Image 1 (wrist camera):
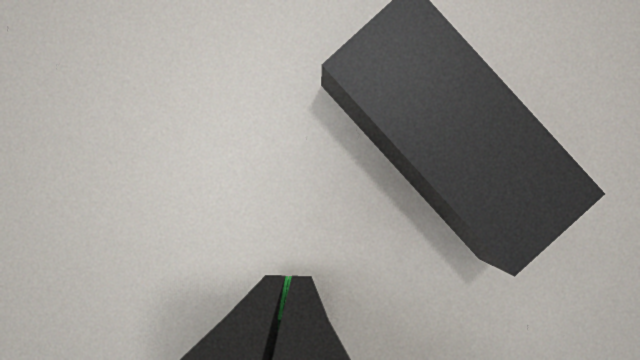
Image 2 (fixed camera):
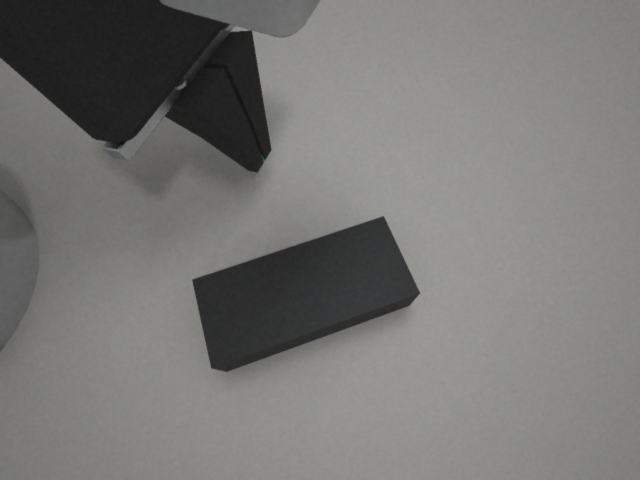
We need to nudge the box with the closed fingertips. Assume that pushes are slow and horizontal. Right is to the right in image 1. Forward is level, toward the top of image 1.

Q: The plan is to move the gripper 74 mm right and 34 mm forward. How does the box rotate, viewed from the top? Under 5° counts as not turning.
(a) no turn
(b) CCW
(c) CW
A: b

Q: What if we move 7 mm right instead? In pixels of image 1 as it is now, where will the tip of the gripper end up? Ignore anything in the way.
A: [308, 281]

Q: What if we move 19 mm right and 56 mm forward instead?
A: [341, 124]
